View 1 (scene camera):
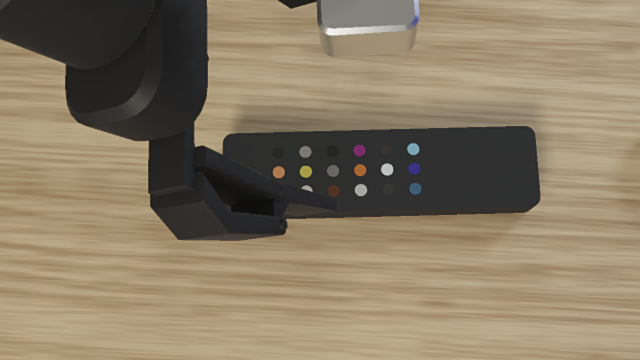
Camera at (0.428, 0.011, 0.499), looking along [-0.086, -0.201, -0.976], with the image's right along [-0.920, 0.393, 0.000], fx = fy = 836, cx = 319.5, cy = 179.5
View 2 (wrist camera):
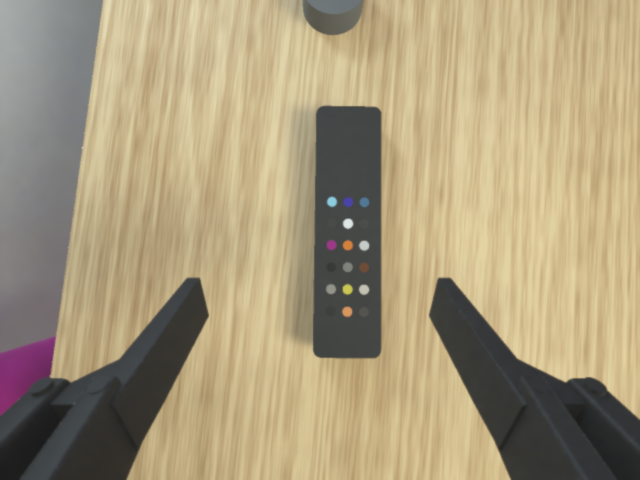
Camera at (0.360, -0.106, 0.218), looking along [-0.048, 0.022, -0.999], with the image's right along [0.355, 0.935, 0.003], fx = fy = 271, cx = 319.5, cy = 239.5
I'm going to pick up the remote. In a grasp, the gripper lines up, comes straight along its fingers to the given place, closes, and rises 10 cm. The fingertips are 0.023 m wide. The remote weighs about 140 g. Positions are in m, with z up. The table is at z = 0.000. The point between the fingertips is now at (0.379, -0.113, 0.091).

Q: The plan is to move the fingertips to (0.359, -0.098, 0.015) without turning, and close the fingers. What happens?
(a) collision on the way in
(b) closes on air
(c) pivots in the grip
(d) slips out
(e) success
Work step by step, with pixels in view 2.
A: Open fingertips: (257, 248) and (398, 248)
Their height above the table: 0.015 m
Way in: clear.
The fingers overlap it by 0.013 m from their tips.
Width at the pads: 0.049 m
Once gripped, the pads press on it head-on.
Weight: about 140 g
Center of mass: (346, 230)
The pads can hold that.
Answer: e
